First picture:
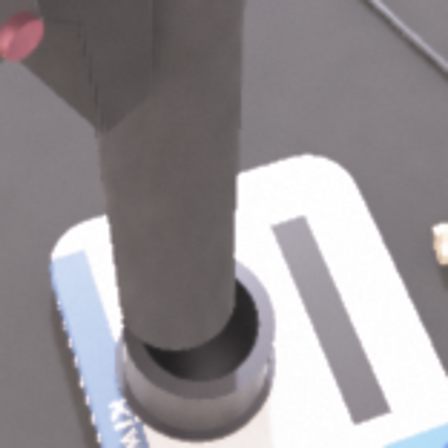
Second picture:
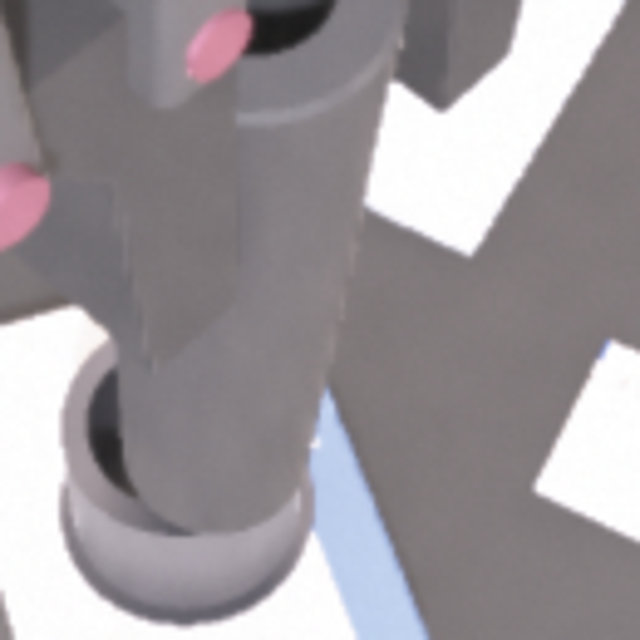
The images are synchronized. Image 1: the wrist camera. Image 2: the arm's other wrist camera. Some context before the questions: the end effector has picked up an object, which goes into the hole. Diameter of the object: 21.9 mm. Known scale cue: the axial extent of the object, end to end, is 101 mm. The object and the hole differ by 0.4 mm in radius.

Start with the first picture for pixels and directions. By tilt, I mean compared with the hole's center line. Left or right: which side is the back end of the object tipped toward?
Left
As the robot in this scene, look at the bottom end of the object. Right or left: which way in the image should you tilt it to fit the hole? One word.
left
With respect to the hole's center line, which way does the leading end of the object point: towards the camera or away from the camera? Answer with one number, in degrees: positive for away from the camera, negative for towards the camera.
-7.7
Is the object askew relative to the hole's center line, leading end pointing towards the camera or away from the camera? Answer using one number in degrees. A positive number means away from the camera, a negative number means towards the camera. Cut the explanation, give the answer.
-7.7
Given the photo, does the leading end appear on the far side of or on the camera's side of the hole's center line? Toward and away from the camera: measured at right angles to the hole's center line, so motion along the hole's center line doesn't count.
far side
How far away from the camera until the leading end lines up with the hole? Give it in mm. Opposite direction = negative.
-3.7
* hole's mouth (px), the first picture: [198, 321]
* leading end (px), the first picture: [175, 295]
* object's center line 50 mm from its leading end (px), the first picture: [168, 139]
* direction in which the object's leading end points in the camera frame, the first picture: [0.04, 0.64, 0.77]
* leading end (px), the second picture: [217, 442]
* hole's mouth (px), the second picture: [181, 421]
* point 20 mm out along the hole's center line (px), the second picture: [176, 339]
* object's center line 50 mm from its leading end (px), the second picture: [229, 273]
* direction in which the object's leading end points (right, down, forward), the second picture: [-0.04, 0.40, 0.91]
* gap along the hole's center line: 2.9 mm
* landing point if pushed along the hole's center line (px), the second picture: [217, 453]
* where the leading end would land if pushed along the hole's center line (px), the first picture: [175, 300]
